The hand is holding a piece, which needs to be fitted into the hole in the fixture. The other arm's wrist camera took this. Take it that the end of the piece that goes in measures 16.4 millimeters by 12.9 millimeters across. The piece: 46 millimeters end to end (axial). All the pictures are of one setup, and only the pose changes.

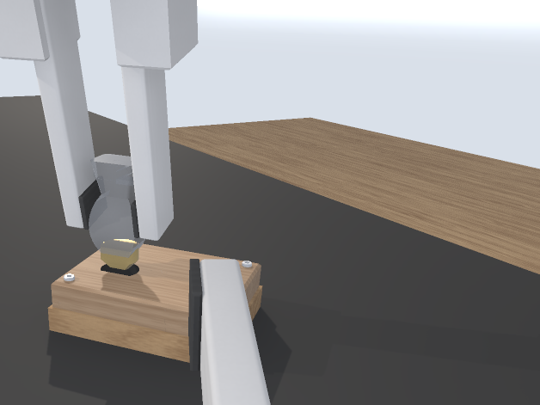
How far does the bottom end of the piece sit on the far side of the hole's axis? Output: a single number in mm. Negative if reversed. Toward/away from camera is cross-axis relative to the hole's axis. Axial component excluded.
0
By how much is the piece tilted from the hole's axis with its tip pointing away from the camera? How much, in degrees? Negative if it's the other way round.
0
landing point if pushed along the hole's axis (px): (119, 269)
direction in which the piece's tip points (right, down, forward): [-0.03, 0.89, 0.46]

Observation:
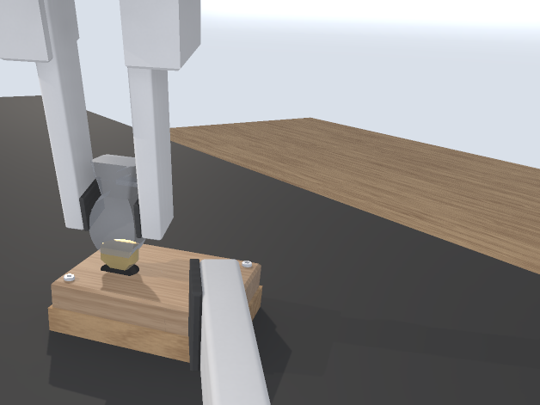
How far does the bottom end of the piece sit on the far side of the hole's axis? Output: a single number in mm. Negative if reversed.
0
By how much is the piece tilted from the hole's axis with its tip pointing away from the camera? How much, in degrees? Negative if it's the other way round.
0
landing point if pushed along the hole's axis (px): (119, 269)
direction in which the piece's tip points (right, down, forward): [-0.03, 0.89, 0.46]
